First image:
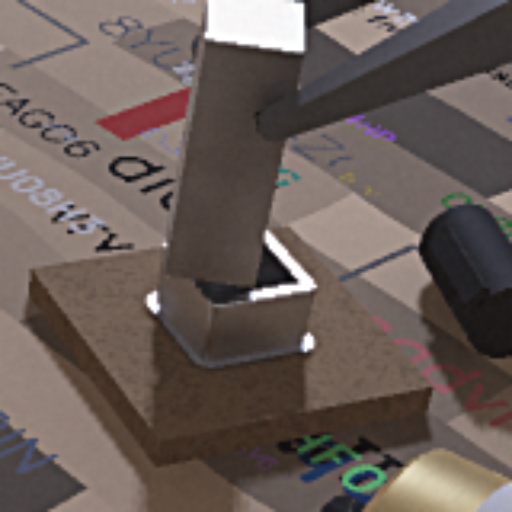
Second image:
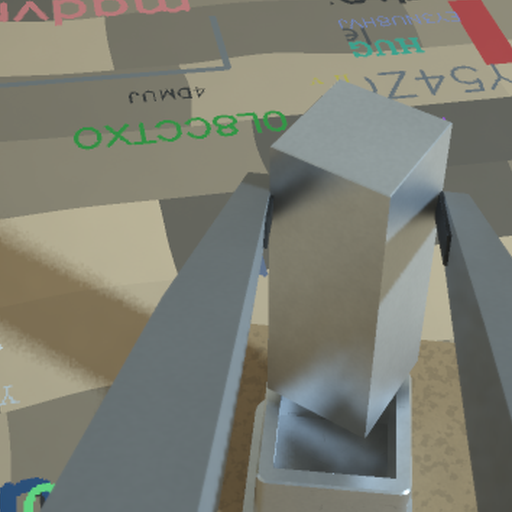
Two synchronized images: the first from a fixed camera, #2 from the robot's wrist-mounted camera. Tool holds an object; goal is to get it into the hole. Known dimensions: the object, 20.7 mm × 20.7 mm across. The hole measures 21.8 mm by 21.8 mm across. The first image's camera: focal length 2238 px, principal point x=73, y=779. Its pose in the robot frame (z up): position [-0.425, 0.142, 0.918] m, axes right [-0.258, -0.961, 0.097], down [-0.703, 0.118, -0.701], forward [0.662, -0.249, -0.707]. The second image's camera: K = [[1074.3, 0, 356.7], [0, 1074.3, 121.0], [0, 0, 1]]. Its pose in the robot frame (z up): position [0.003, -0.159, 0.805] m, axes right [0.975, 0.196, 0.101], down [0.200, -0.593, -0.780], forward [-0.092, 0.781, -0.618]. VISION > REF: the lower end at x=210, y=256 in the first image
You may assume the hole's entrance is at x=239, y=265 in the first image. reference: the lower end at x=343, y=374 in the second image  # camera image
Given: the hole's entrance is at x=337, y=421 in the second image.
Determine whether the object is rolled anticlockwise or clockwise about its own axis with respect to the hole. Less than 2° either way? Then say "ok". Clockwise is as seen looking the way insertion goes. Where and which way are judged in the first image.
Clockwise
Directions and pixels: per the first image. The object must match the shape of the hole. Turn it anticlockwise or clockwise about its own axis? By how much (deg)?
28° anticlockwise
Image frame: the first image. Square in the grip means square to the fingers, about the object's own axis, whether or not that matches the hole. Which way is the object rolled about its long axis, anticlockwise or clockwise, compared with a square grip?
Clockwise
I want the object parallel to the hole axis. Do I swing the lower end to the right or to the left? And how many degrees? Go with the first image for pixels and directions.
2° right
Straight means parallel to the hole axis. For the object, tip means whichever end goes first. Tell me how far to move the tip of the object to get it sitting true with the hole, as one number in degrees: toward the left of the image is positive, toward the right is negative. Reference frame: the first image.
-2°
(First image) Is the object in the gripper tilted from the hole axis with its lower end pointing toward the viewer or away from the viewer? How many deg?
2° away
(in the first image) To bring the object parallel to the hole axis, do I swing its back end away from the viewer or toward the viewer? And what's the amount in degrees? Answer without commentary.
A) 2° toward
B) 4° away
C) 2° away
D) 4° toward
C
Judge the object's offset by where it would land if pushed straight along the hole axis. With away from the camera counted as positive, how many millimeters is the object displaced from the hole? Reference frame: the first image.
-3.9 mm
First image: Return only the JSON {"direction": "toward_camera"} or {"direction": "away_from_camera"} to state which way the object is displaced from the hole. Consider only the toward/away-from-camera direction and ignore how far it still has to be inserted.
{"direction": "toward_camera"}
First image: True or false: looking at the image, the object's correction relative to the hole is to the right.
True
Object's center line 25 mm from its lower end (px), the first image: x=228, y=160
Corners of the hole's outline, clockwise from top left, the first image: x=176, y=247, x=258, y=233, x=302, y=283, x=219, y=298
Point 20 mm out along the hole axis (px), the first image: x=252, y=188
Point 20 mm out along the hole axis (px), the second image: x=348, y=351
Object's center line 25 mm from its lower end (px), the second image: x=351, y=283
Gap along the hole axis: 3.5 mm
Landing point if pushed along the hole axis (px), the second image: x=342, y=386
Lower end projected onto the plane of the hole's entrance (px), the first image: x=207, y=269
